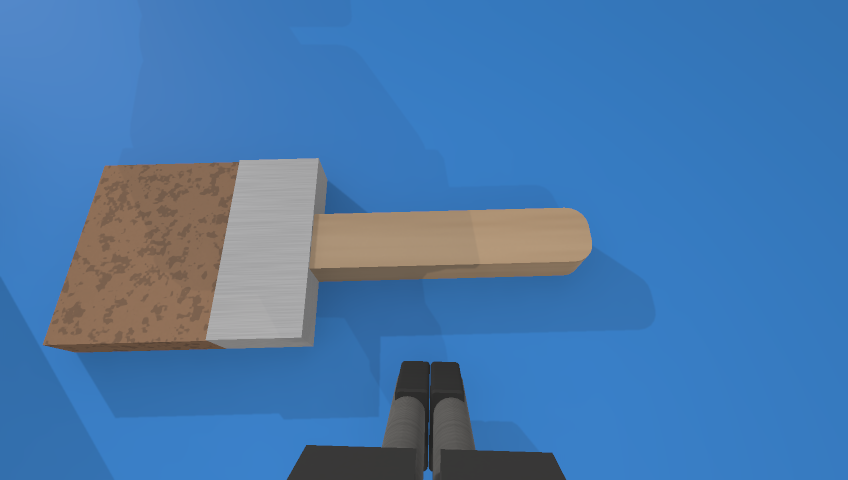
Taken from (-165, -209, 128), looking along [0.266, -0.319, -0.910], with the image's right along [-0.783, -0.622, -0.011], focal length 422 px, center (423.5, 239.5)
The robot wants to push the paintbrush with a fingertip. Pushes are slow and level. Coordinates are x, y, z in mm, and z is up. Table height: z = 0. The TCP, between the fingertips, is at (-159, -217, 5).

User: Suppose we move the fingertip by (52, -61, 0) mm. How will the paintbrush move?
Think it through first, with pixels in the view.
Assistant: The push goes from (429, 395) to (420, 153).
In the view, it goes mostly up.
The center of mass is at (284, 249).
The push's line passes right of the center of mass.
Pushing up, right of the center of mass, turns it counterclockwise.
Answer: It slides, and turns counterclockwise by about 35° (seen from above).

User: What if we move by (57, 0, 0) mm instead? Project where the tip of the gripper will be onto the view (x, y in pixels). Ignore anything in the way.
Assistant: (283, 272)

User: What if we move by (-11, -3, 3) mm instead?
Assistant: (470, 415)

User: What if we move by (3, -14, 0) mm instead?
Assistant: (449, 347)
